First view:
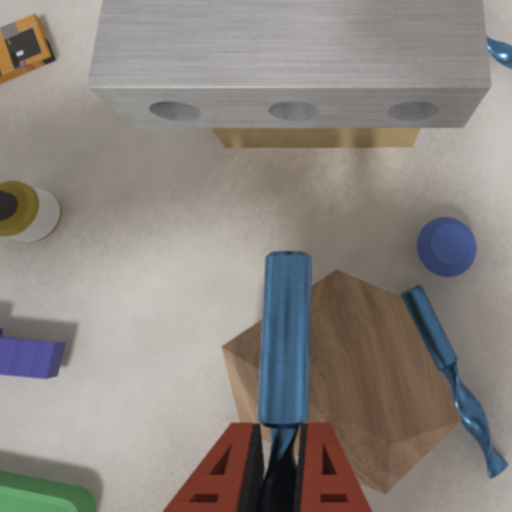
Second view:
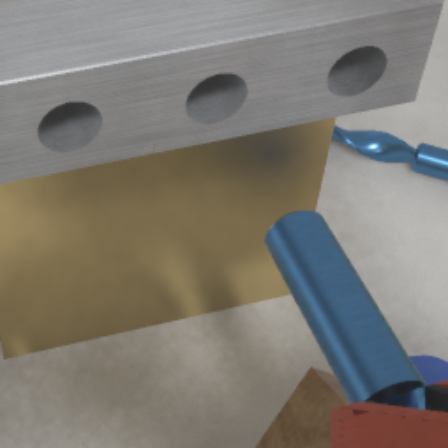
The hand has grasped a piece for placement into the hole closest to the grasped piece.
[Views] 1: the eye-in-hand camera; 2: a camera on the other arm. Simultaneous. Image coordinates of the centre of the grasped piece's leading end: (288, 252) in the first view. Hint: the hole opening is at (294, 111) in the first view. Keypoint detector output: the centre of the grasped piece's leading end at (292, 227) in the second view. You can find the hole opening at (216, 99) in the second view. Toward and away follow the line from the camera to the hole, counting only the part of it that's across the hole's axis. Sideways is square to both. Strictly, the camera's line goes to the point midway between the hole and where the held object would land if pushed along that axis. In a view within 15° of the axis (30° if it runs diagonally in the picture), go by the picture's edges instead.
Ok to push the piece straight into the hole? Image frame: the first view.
Yes. It's lined up and straight, so push it straight in.
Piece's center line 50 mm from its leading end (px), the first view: (280, 492)
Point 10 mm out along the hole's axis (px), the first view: (293, 146)
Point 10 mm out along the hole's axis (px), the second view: (234, 130)
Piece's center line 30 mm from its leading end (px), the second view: (373, 369)
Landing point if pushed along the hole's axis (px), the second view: (216, 96)
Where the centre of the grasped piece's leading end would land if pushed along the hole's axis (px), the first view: (293, 110)
